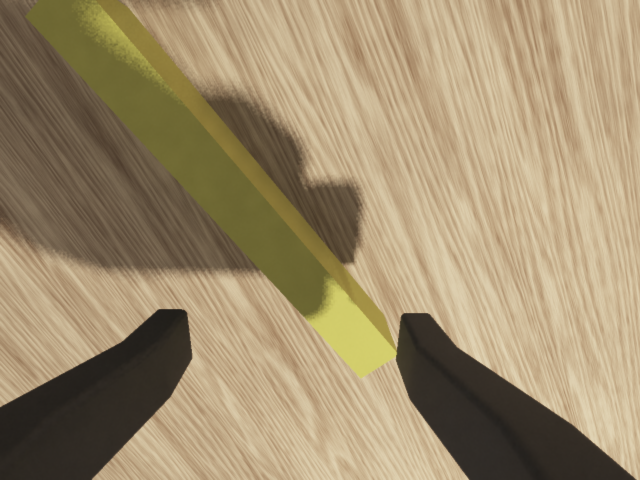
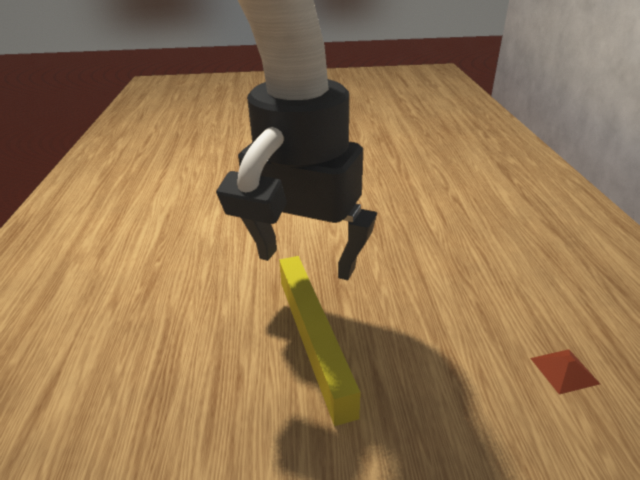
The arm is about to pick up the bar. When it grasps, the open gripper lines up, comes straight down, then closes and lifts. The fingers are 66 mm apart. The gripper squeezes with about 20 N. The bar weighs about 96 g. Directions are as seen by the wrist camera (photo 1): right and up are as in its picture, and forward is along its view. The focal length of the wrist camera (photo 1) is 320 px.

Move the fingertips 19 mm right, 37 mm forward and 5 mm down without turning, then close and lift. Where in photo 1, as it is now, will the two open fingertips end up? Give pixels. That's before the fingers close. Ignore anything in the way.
(268, 321) and (420, 324)

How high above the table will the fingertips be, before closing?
24 mm

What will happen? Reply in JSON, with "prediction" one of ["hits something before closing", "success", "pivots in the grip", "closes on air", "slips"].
{"prediction": "success"}

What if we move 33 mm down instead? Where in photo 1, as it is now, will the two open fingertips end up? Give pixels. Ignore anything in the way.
(190, 440) and (398, 442)
